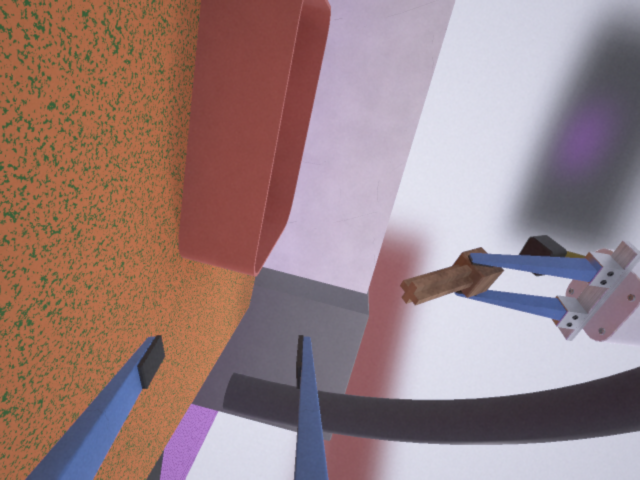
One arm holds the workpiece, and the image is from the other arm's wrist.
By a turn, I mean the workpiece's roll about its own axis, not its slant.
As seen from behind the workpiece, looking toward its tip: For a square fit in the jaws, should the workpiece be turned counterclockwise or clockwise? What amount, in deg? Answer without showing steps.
Clockwise, 9°
